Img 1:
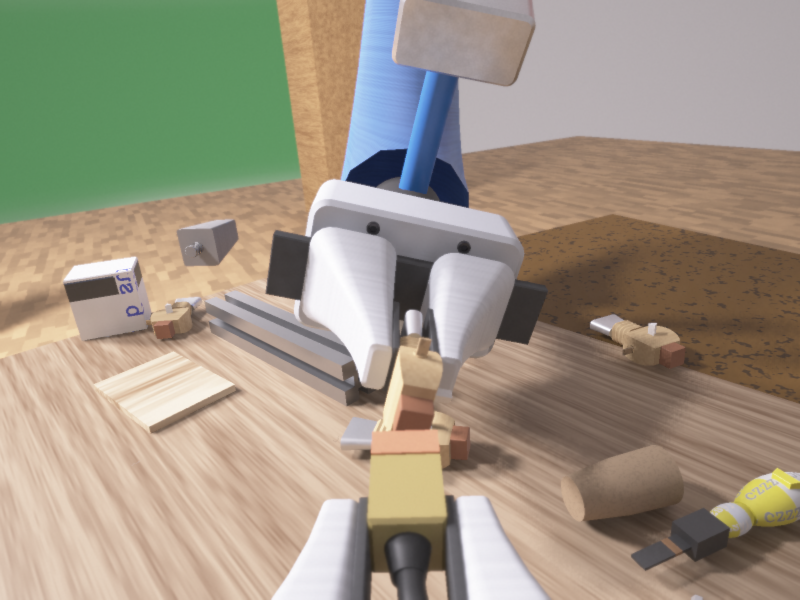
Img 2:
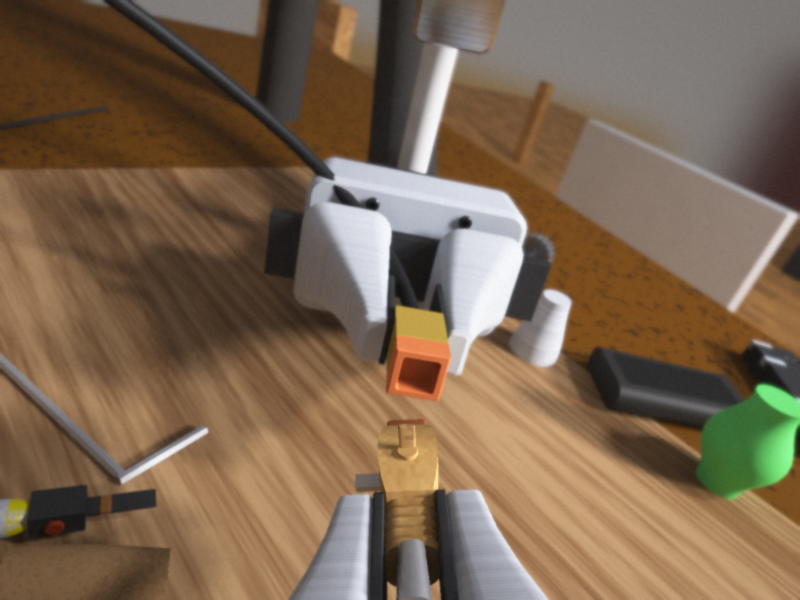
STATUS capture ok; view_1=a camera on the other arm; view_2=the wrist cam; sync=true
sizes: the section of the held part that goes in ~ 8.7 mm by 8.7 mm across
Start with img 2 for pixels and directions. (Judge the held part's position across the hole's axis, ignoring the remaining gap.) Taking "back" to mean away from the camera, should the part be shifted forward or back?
forward

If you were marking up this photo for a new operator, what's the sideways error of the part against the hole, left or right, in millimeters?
Left, 3.5 mm

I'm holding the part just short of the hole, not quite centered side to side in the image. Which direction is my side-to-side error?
Leftward.

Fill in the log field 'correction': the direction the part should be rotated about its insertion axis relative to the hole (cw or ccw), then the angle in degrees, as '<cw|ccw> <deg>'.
cw 14.0

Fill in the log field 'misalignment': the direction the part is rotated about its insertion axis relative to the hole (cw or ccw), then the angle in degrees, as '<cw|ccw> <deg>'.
ccw 14.0

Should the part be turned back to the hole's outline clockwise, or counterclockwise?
clockwise
